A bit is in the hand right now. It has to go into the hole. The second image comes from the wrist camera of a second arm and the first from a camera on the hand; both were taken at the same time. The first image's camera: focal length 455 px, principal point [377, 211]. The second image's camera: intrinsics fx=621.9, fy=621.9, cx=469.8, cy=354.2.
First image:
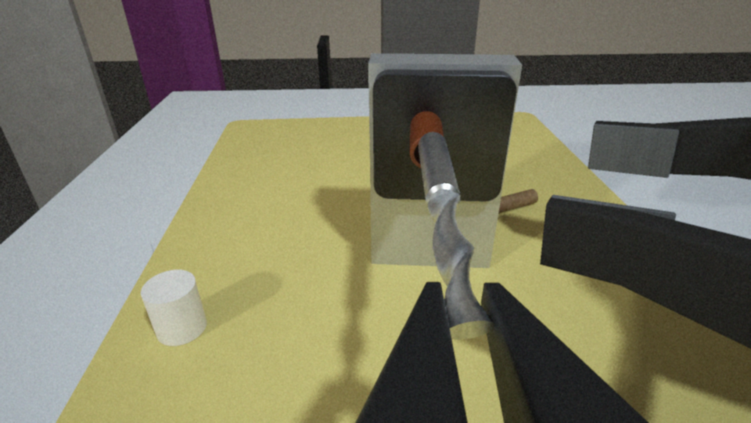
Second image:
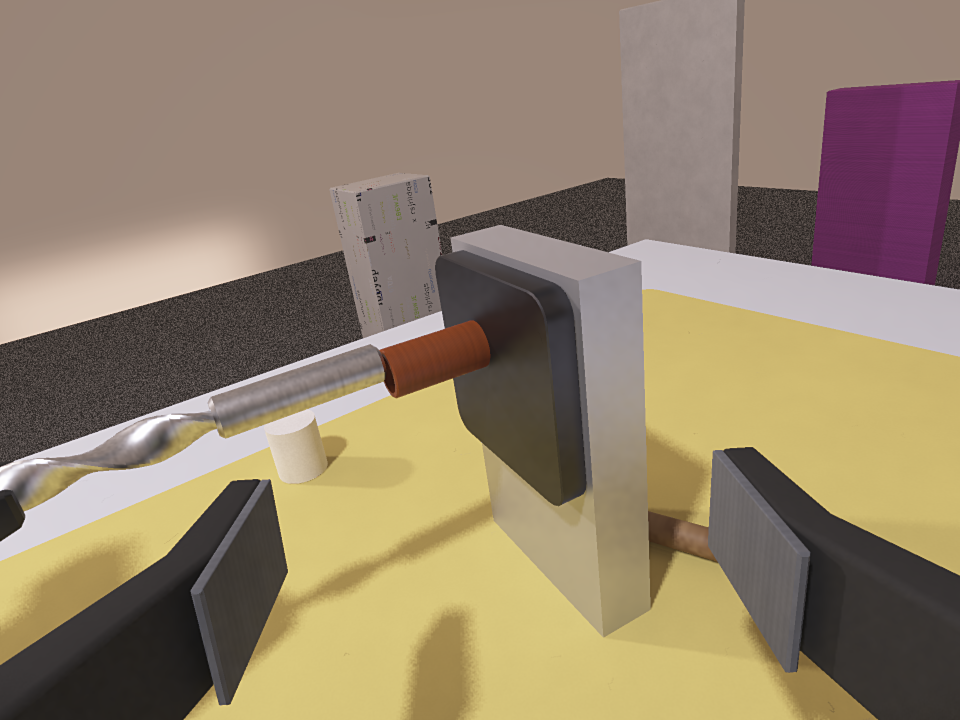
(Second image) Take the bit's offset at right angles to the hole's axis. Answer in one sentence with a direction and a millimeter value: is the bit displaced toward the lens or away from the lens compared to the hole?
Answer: It is displaced 3.1 mm toward the lens.
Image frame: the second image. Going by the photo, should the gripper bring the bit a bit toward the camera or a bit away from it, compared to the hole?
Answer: A bit away from the camera, 3.1 mm.
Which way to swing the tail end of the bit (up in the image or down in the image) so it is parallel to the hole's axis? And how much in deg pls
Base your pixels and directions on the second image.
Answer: up, 1.0°
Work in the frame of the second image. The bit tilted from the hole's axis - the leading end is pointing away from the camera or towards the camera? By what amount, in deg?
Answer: away, 2.4°
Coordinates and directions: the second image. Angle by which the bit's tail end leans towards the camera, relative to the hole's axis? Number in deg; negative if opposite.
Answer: 2.4
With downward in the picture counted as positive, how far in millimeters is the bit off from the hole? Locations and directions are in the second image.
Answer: -3.7 mm
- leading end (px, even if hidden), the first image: [431, 144]
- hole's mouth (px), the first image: [427, 153]
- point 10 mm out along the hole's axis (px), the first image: [428, 164]
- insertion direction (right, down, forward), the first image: [0.06, -0.53, 0.85]
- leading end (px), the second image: [379, 361]
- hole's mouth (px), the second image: [386, 374]
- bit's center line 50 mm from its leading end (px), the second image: [179, 431]
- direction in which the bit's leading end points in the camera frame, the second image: [0.86, -0.31, 0.41]
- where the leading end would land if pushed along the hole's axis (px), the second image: [385, 360]
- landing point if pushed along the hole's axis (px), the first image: [431, 142]
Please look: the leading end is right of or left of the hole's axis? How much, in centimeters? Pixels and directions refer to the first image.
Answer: right, 0.19 cm
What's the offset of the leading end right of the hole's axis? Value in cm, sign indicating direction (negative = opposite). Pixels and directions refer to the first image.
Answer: 0.19
